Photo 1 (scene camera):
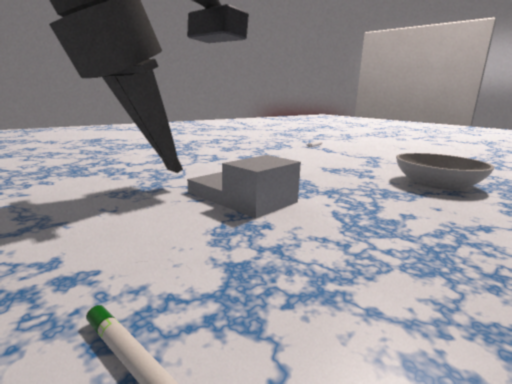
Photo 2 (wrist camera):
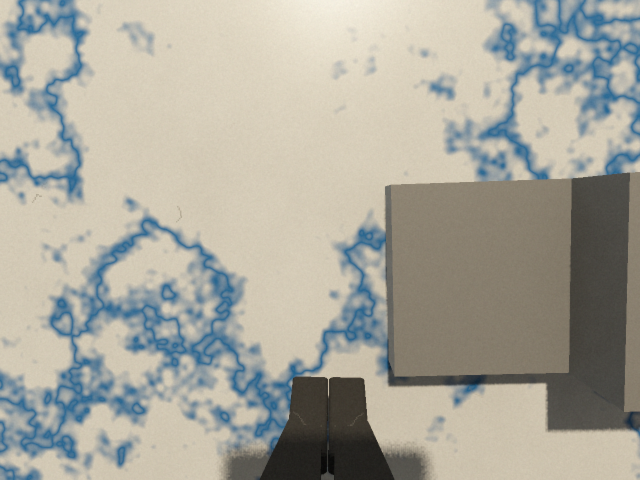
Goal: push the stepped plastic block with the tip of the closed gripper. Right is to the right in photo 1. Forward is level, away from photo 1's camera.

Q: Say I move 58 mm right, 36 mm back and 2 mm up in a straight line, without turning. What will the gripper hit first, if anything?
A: The stepped plastic block
